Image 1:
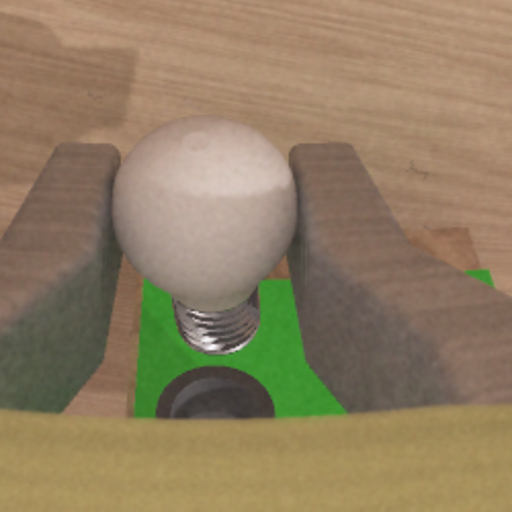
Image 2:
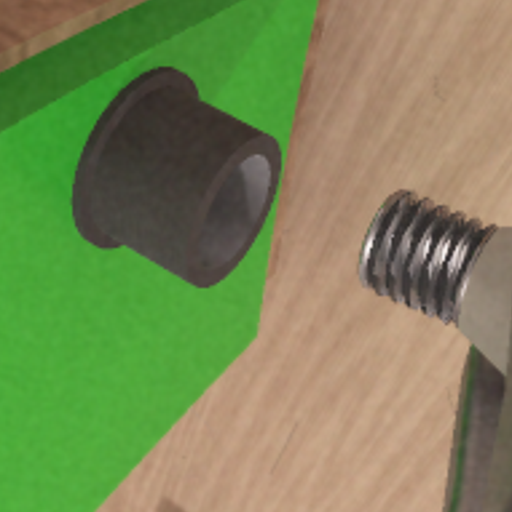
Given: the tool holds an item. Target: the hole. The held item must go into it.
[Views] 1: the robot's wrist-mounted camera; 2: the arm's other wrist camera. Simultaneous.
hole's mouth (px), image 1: (215, 413)
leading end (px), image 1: (218, 322)
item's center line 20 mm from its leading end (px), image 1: (209, 250)
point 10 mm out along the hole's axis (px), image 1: (217, 386)
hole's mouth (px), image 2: (235, 212)
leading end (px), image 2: (383, 238)
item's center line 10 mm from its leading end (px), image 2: (454, 267)
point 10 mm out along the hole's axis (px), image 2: (302, 248)
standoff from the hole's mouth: 16.7 mm
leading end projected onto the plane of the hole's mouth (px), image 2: (273, 181)
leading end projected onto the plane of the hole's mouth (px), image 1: (215, 372)

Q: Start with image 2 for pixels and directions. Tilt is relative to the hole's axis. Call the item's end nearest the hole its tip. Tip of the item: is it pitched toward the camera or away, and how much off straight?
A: Away, 5°

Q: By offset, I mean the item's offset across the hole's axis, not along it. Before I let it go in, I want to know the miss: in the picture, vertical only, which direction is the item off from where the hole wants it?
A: Up

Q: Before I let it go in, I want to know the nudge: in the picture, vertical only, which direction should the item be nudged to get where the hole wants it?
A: Down

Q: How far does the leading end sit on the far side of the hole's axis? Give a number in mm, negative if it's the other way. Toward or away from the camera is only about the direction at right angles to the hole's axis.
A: 6.7

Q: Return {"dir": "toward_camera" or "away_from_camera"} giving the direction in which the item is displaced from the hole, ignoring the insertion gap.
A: {"dir": "away_from_camera"}

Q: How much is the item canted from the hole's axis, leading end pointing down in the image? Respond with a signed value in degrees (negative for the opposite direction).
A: 3

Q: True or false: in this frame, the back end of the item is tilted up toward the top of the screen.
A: True
